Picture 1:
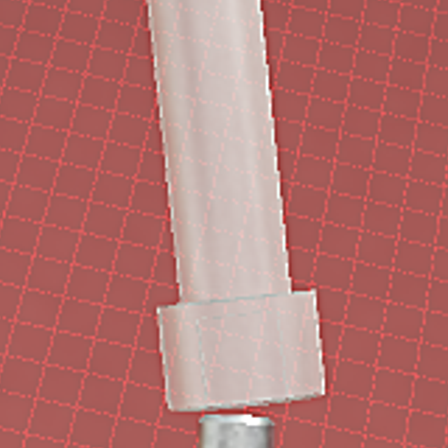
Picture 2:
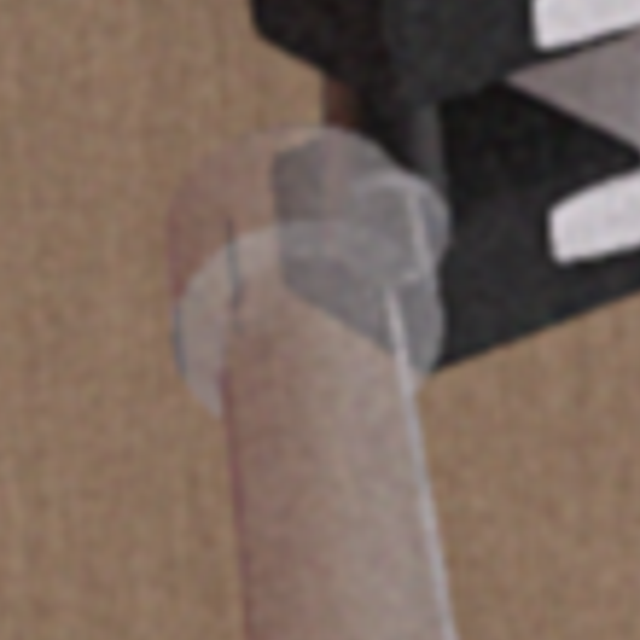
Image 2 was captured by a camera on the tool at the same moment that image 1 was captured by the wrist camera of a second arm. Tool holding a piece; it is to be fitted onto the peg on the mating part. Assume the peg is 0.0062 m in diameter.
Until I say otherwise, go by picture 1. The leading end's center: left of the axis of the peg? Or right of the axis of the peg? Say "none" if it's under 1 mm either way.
none
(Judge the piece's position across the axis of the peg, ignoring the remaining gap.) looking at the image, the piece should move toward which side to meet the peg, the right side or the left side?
the left side
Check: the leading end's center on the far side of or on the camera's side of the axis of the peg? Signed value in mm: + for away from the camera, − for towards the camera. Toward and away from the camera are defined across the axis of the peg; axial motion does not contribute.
5
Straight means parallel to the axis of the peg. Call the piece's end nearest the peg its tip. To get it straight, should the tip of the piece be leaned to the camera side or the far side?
Lean it 3.5° to the camera side.
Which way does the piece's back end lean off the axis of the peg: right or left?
Left
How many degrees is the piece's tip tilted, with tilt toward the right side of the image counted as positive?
8.8°
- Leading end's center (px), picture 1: (247, 403)
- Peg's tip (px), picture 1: (237, 416)
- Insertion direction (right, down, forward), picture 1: [-0.05, 1.00, 0.02]
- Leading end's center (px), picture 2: (293, 234)
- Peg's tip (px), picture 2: (387, 233)
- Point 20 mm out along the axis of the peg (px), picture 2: (400, 423)
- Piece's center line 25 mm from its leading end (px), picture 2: (338, 549)
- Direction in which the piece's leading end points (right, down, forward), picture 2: [-0.11, -0.67, 0.73]
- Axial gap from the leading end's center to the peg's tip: 1 mm
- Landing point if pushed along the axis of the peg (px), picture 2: (293, 224)
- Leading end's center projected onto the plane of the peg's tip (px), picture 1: (246, 417)
